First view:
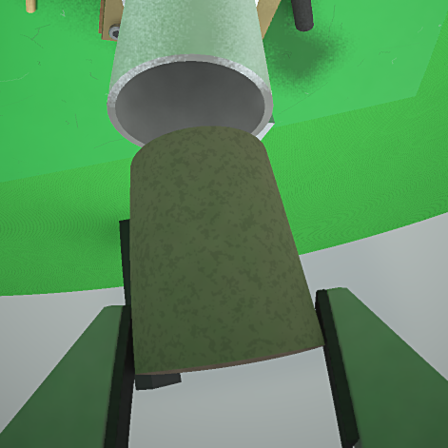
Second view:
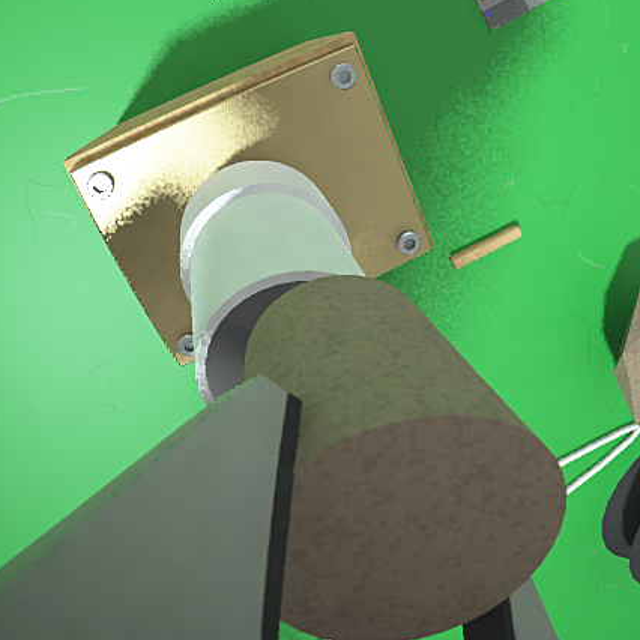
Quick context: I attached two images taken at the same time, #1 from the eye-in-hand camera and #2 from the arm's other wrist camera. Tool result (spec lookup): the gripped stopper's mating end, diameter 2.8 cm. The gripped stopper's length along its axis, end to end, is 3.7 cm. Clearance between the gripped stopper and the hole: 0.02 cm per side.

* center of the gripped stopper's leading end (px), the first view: [199, 166]
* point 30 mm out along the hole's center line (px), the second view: [351, 501]
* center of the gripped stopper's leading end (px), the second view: [340, 362]
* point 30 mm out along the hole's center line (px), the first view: [194, 271]
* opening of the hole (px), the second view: [300, 365]
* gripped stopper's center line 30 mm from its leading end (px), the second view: [396, 502]
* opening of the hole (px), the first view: [190, 113]
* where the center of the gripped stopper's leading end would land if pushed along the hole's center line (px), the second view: [327, 334]

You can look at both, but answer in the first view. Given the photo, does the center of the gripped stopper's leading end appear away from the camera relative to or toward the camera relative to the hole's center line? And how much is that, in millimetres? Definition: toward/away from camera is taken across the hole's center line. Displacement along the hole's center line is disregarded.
away, 6.3 mm

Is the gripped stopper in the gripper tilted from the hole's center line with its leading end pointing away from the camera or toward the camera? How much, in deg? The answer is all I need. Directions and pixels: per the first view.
away, 1 degree

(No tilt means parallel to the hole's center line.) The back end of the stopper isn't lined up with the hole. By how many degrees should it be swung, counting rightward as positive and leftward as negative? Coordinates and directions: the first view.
-5°

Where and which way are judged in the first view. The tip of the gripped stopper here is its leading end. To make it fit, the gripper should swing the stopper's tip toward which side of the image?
Right
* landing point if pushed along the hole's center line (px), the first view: [198, 132]

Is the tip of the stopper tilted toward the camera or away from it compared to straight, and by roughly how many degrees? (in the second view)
Away from the camera, 5°

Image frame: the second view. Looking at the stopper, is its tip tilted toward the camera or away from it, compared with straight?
away
